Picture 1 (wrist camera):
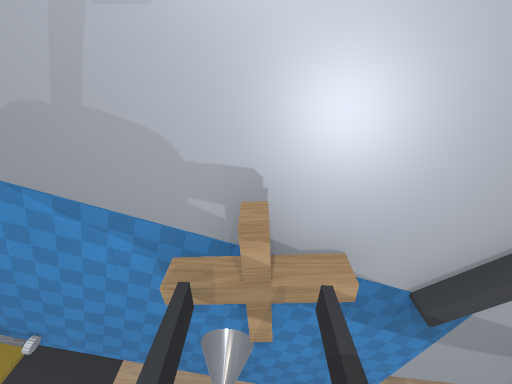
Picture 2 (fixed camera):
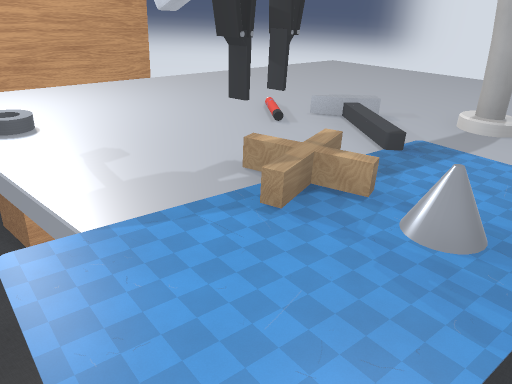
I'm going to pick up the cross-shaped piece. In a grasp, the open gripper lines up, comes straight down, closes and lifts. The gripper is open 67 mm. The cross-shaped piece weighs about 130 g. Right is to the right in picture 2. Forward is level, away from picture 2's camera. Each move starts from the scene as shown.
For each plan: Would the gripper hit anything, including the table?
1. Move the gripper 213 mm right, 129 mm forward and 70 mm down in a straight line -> Yes
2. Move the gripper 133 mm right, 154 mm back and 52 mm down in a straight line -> Yes
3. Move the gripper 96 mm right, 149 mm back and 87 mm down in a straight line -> Yes
